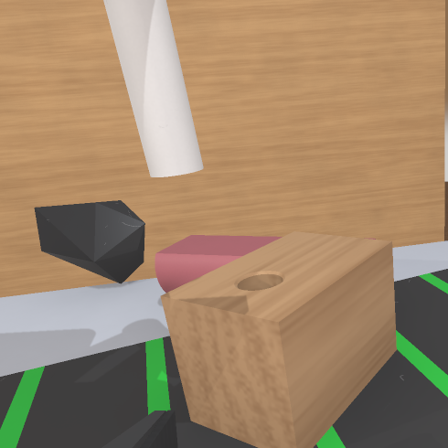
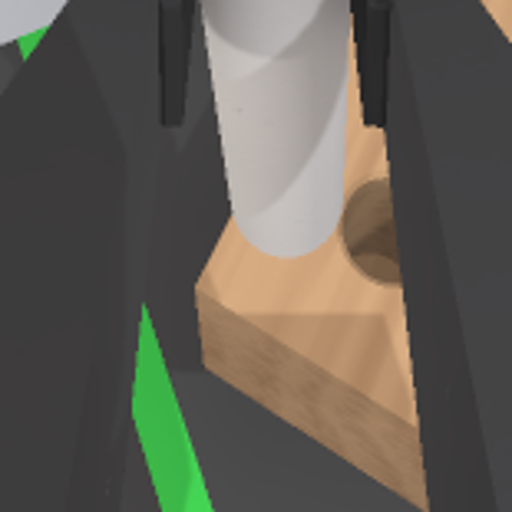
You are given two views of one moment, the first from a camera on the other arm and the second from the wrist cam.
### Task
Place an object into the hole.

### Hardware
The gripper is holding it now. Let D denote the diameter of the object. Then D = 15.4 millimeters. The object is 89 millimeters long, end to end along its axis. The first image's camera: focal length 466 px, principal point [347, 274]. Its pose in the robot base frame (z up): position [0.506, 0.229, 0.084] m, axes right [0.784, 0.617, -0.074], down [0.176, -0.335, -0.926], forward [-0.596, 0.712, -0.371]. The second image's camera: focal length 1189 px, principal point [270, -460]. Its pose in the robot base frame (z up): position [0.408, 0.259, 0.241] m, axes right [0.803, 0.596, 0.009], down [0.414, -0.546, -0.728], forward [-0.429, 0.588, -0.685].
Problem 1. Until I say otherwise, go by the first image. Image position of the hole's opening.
[260, 280]

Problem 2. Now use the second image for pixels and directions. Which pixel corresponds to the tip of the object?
[286, 194]

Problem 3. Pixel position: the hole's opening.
[389, 227]

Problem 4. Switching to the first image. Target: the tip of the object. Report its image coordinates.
[177, 172]

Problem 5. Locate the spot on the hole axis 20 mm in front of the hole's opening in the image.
[251, 224]

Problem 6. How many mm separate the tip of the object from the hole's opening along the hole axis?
40 mm

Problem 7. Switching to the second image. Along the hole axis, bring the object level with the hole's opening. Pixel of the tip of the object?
[282, 280]

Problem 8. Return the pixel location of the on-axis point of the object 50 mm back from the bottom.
[277, 33]

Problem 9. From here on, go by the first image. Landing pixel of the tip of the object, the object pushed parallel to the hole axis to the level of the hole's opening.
[202, 292]

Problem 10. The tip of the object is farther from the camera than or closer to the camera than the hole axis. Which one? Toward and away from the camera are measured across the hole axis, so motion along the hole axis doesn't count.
closer

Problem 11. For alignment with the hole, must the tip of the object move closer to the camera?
no

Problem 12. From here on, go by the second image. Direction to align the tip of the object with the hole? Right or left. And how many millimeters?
right, 16 mm

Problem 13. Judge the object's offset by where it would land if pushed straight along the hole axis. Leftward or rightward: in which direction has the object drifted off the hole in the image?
Leftward

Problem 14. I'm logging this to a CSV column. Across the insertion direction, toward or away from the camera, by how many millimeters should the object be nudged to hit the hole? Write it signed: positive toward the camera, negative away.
-11
